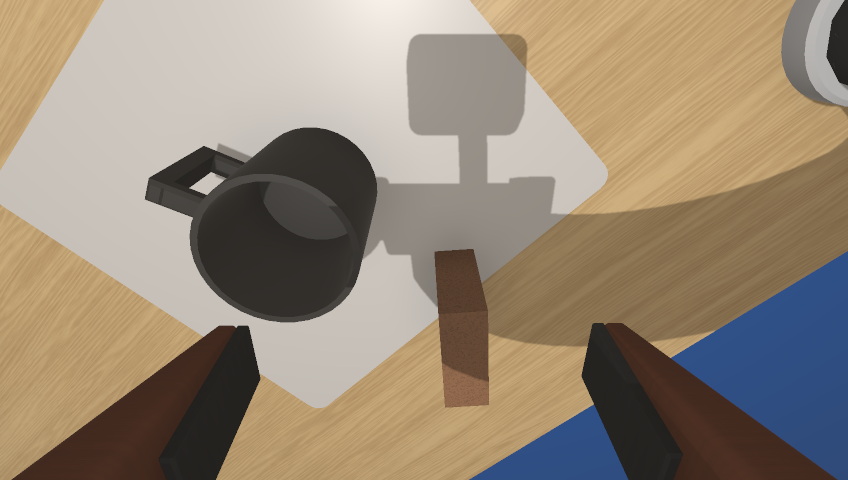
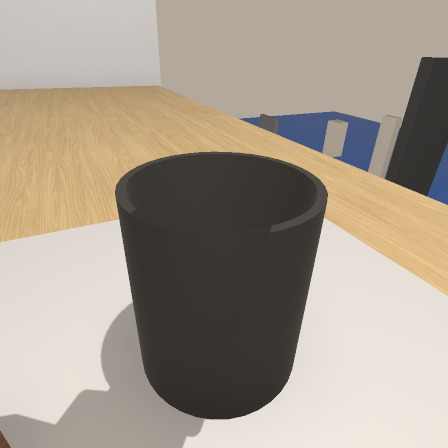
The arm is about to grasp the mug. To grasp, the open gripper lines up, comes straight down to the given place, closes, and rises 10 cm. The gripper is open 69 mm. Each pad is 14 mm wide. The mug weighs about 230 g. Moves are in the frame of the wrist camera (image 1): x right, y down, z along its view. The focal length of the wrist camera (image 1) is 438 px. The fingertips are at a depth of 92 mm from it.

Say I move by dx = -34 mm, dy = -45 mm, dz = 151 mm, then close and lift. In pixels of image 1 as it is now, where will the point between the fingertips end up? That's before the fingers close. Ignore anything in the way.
(361, 200)

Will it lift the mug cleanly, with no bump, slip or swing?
Yes.

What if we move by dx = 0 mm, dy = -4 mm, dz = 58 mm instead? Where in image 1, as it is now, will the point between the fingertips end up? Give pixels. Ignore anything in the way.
(422, 297)

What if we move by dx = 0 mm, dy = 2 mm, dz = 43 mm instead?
(422, 321)

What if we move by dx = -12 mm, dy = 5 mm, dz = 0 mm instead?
(366, 373)

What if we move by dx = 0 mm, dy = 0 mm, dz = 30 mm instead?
(421, 323)

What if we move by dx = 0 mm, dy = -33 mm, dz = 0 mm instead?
(421, 191)

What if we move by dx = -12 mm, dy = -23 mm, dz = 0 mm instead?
(364, 240)

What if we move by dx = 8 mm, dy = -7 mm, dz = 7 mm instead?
(456, 312)
